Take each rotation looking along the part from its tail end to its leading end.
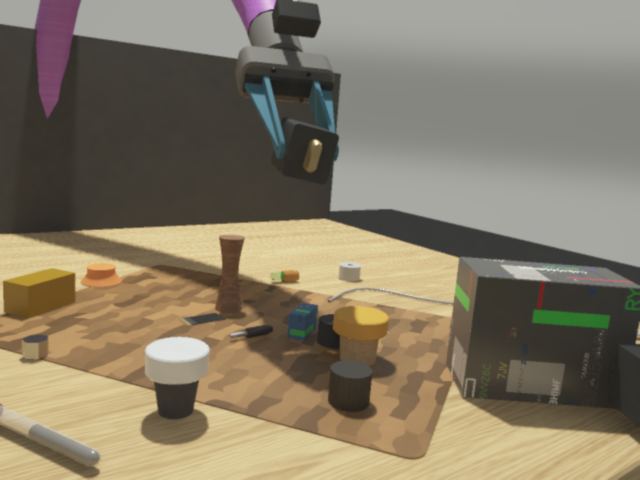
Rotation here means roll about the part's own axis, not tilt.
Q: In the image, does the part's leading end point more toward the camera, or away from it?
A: Toward
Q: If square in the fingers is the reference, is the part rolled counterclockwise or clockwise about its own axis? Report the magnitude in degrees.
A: Counterclockwise, 10°
